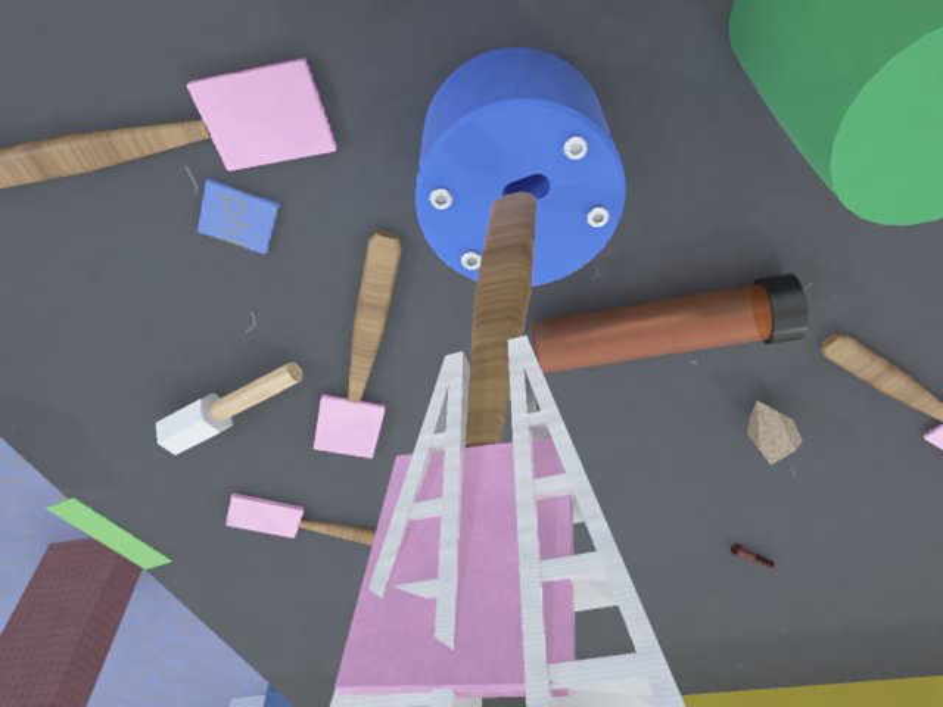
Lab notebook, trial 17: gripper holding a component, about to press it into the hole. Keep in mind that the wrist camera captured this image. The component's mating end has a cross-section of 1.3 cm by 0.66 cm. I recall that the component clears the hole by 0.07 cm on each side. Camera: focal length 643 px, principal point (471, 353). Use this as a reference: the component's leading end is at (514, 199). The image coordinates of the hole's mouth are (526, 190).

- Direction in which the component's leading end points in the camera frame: [0.11, -0.63, 0.77]
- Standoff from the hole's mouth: 0.0068 m
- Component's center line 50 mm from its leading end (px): (501, 300)
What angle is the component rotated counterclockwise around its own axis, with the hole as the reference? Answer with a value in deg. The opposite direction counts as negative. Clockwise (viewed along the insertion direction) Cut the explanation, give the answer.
-6.1
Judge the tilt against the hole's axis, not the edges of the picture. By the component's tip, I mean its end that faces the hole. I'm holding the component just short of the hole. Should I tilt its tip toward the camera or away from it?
Toward the camera.
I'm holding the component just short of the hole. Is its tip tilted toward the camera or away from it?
Away from the camera.
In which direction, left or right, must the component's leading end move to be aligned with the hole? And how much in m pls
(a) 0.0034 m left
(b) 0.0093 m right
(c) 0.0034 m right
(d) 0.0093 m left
c
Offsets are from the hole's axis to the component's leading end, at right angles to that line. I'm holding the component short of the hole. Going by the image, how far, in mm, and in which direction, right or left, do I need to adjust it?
3.4 mm, right
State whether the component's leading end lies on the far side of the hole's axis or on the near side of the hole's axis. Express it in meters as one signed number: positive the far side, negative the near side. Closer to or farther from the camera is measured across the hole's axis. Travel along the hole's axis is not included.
-0.0013
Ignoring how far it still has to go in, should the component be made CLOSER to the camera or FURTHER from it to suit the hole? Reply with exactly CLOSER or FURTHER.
FURTHER
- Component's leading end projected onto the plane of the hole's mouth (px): (513, 188)
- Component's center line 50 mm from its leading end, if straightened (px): (526, 311)
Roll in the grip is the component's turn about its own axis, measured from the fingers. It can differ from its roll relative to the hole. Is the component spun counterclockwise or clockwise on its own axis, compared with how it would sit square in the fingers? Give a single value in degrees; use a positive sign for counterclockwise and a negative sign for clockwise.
-2.4
